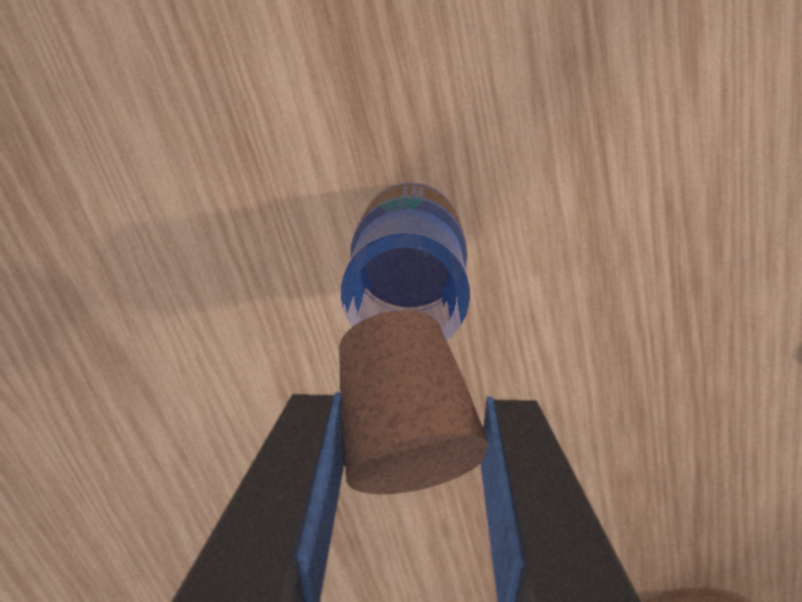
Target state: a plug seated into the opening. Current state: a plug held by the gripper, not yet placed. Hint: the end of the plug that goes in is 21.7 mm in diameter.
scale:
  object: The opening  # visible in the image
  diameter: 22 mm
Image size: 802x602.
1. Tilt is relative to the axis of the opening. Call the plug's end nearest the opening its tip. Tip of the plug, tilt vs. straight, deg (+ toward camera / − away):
29°

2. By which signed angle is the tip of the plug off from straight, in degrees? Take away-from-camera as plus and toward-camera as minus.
-29°

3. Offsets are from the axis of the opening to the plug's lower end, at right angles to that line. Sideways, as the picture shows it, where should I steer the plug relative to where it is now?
Further right

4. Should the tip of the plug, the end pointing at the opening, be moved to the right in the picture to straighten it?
Yes

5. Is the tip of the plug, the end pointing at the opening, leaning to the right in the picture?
No

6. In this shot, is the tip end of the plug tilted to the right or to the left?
It's tilted to the left.

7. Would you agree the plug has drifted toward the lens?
No
